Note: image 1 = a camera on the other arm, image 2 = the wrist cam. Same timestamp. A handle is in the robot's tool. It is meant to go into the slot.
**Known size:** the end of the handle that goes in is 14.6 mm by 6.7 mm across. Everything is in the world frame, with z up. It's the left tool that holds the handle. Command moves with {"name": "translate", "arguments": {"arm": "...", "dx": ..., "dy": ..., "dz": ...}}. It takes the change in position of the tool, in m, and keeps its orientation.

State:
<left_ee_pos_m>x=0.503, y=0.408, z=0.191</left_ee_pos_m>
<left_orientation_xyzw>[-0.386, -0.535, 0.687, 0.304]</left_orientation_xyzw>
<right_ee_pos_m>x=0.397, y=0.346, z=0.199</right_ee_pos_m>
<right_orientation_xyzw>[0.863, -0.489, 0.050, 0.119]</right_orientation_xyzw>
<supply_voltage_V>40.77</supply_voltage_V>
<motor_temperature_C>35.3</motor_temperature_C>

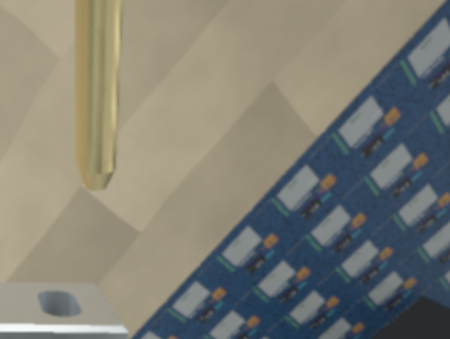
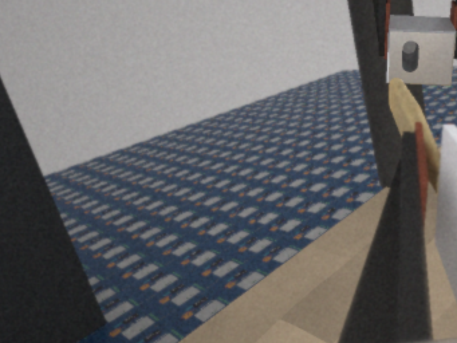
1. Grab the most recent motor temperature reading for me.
35.3 C
